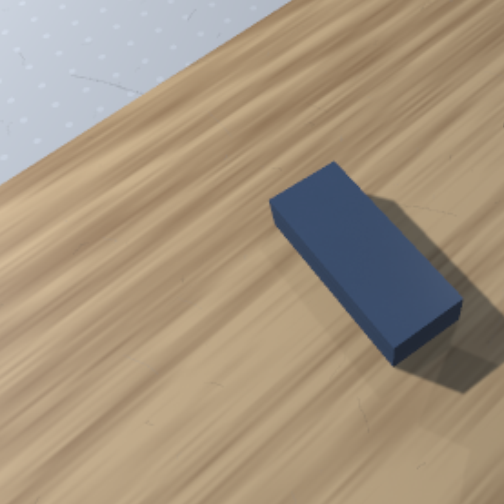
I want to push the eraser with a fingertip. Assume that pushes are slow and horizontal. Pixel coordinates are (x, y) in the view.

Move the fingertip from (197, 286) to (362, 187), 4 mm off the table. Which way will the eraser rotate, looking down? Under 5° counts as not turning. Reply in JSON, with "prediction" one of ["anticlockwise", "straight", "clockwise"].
{"prediction": "clockwise"}
